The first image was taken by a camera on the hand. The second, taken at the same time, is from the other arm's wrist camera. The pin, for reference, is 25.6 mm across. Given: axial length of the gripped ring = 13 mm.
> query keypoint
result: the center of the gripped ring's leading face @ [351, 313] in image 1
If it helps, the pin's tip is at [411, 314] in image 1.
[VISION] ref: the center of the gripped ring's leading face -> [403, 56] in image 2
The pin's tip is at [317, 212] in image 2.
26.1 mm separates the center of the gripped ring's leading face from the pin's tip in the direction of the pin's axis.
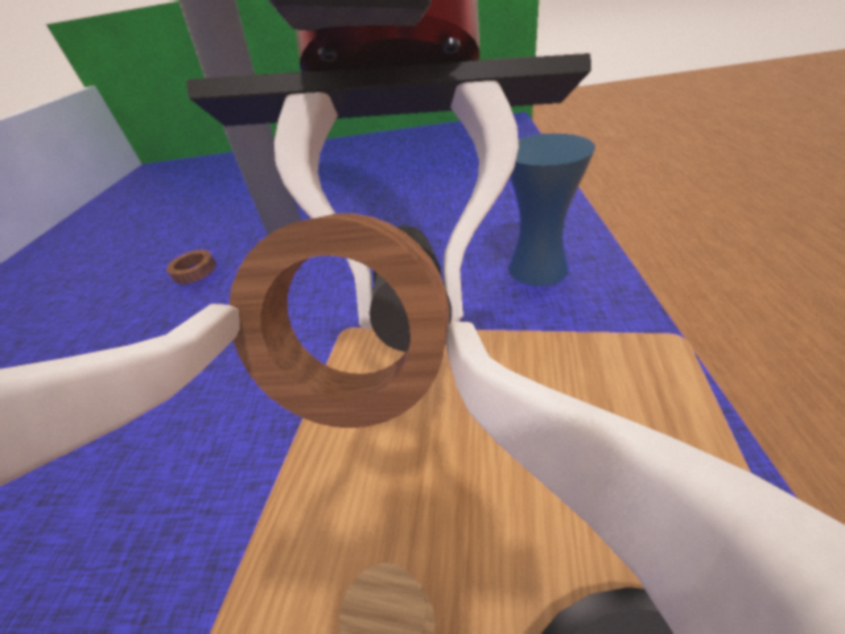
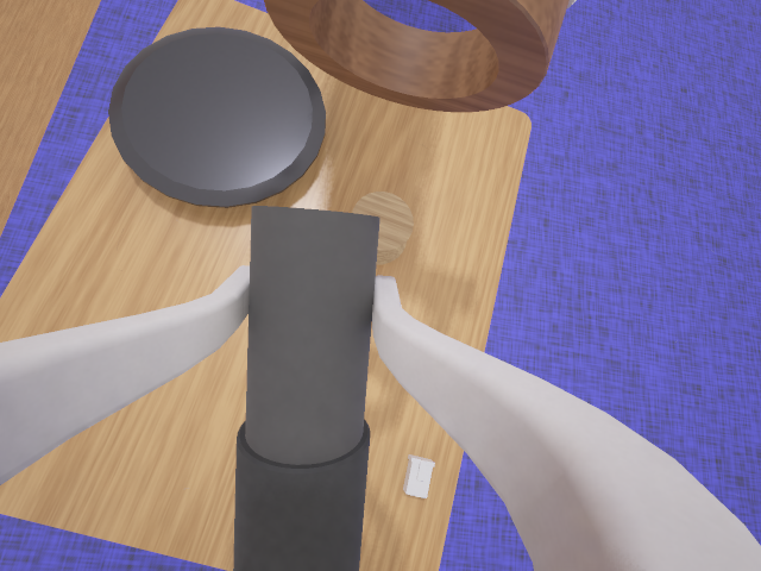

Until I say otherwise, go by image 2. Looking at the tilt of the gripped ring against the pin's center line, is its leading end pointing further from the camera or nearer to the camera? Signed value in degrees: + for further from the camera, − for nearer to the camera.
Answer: 2
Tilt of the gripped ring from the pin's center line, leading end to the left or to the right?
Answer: left
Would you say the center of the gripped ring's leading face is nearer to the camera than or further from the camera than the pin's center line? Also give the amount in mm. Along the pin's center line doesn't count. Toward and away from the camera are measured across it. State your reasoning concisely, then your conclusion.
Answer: Image 2: leading end at [403, 56], pin at [317, 212]
Image 1: leading end at [351, 313], pin at [411, 314]
Let g be the gap along the axis, d the offset away from image 2's camera, and s the offset to the right in image 2
s ≈ 13.6 mm
In image 2 it looks 26.6 mm out along the axis: 1.0 g - 0.04 d = 26.6
In image 1 it looks -1.6 mm out along the axis: 0.33 g + 0.94 d + 0.01 s = -1.6
Solving: g = 26.2 mm, d = -11.0 mm
Final answer: nearer, 11.0 mm
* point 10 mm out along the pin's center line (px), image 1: [412, 326]
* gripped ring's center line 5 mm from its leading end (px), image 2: [411, 24]
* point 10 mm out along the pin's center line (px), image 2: [320, 161]
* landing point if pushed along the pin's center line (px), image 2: [389, 216]
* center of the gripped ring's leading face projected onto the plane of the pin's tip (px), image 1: [361, 284]
